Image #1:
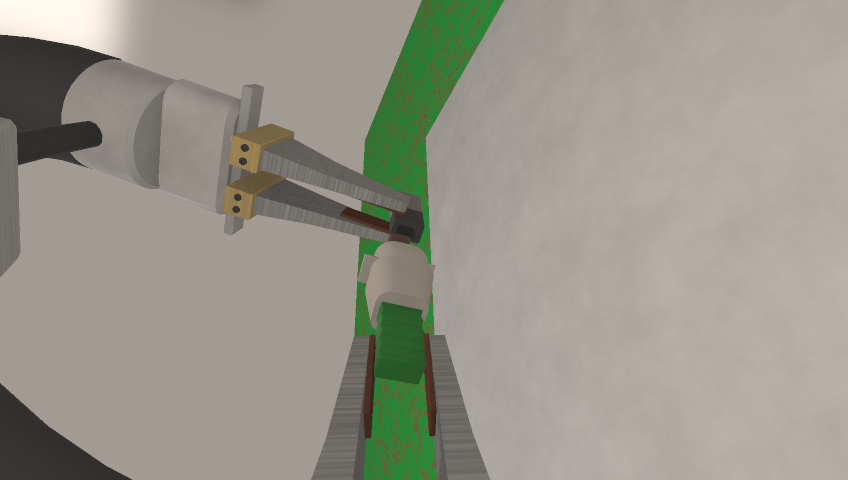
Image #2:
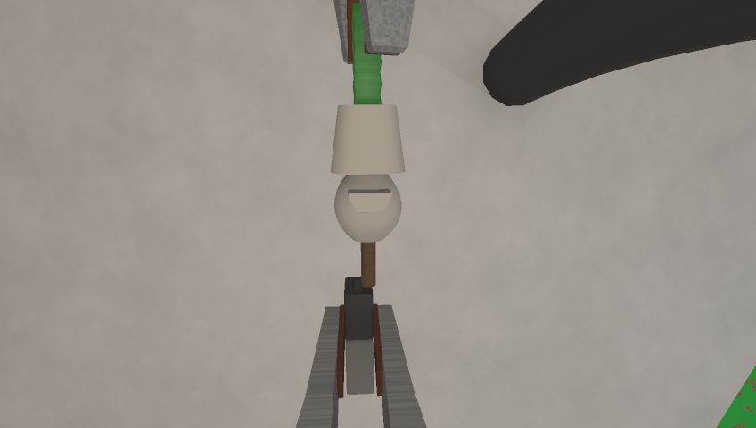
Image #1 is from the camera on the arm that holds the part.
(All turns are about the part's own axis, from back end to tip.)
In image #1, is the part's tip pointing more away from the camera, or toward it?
Away
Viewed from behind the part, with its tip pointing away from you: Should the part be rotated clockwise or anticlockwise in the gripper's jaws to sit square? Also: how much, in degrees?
16° anticlockwise
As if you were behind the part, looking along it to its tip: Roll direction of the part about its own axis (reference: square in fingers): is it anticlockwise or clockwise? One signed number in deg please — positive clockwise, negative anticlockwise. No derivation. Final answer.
16
